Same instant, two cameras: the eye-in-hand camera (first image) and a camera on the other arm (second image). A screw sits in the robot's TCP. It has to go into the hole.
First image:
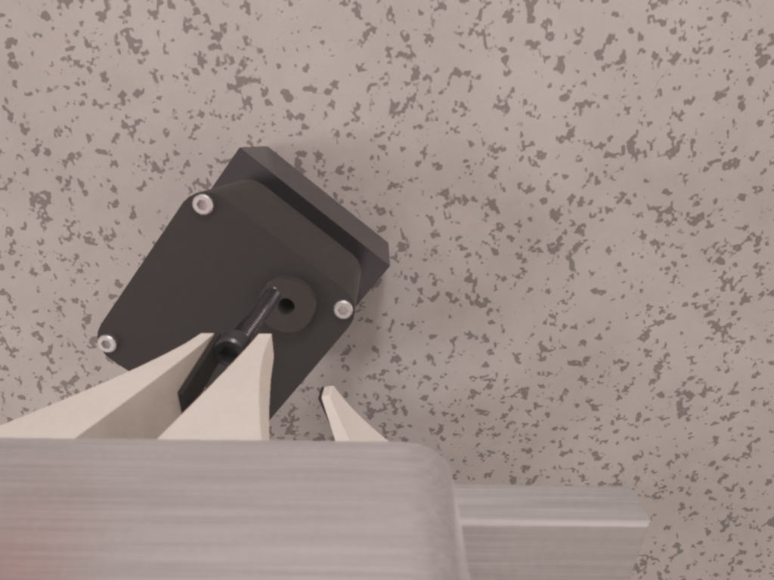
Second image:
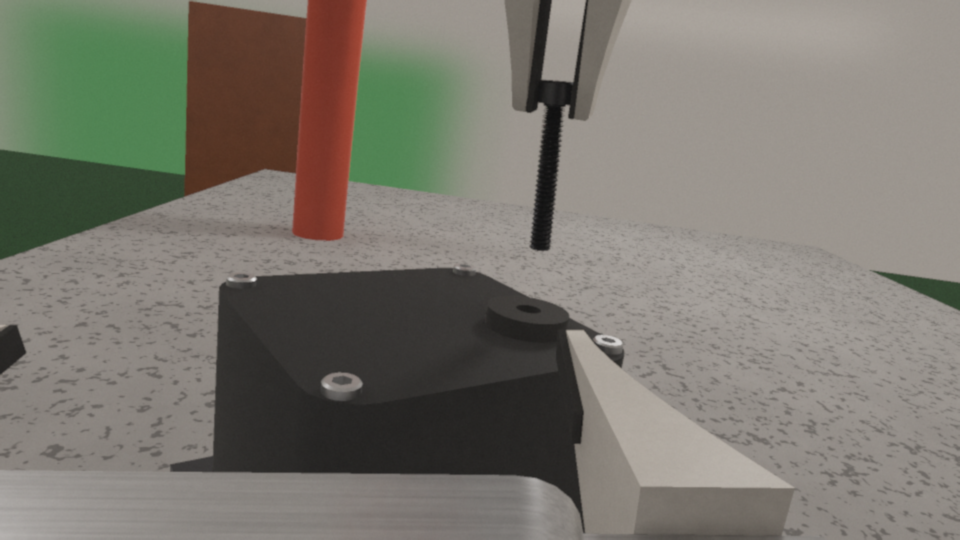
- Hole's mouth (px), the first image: [286, 306]
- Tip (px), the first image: [273, 294]
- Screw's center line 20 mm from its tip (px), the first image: [252, 322]
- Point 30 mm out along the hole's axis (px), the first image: [264, 344]
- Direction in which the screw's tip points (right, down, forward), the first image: [0.06, -0.36, 0.93]
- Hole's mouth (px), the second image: [528, 309]
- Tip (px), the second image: [539, 248]
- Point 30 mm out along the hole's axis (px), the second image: [551, 173]
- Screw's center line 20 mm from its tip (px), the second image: [548, 160]
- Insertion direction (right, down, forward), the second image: [-0.14, 0.96, 0.26]
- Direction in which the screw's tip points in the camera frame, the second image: [-0.07, 0.95, 0.30]
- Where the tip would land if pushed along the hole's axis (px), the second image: [531, 298]
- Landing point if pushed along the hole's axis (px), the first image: [281, 282]

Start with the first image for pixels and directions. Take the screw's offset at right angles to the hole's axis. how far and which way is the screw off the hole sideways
1.0 mm left

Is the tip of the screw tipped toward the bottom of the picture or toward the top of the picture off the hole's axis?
Up

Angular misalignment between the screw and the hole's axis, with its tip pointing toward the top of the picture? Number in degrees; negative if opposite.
3

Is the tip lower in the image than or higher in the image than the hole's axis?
Higher

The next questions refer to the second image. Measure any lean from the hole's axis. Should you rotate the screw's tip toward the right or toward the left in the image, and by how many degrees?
Toward the left, 3°

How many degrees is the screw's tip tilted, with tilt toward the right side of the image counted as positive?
3°
